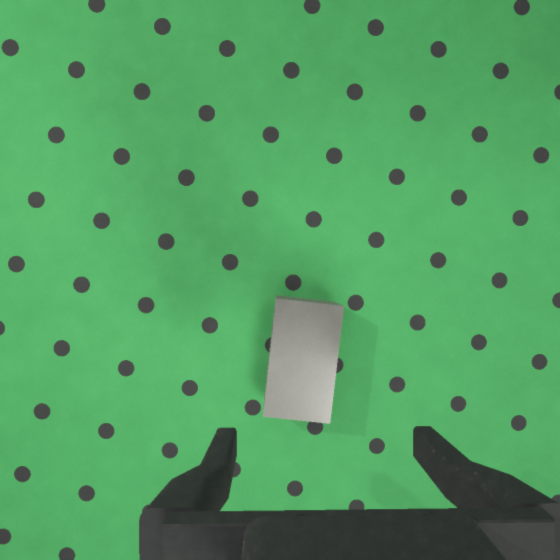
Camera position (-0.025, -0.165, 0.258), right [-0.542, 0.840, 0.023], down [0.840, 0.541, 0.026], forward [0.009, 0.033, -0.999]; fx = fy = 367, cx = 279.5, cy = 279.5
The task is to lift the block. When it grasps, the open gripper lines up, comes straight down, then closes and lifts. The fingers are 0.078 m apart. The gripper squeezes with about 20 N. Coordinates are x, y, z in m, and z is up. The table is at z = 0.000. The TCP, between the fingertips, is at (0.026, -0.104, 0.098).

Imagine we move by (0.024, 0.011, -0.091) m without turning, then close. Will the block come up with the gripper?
No

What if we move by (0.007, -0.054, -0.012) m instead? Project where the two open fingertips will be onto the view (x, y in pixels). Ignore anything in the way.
(133, 382) and (300, 382)

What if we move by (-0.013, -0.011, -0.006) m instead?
(233, 401) and (403, 400)

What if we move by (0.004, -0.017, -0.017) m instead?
(207, 415) and (367, 414)

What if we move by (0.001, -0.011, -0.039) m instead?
(225, 400) and (367, 400)

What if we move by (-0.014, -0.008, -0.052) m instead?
(246, 374) and (380, 373)

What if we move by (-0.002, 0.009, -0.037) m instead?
(259, 417) and (402, 416)

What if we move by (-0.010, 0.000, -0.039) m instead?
(253, 394) and (394, 394)

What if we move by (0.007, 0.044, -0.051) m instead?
(302, 453) and (435, 452)
